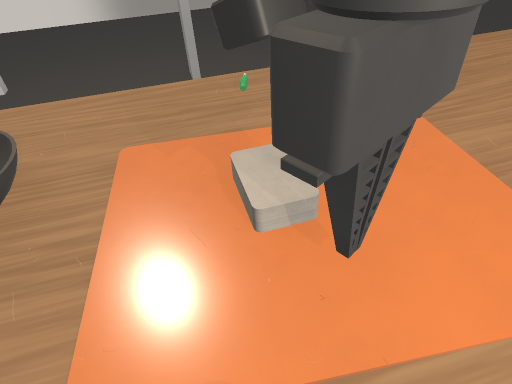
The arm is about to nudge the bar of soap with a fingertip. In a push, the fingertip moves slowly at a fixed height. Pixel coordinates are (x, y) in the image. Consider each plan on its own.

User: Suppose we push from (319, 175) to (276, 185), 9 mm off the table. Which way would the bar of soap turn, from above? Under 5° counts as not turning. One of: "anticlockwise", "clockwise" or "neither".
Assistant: neither

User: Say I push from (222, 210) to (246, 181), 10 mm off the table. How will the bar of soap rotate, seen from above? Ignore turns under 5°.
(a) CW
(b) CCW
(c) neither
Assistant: a

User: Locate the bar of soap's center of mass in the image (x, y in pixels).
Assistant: (271, 183)

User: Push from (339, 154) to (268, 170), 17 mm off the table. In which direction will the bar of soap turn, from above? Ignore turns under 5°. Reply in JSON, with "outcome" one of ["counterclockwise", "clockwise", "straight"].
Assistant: {"outcome": "counterclockwise"}

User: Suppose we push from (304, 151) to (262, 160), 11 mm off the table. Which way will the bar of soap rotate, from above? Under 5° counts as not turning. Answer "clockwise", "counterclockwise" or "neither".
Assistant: counterclockwise

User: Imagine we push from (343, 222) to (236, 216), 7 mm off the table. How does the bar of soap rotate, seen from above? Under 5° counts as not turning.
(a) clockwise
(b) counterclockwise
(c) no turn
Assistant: a
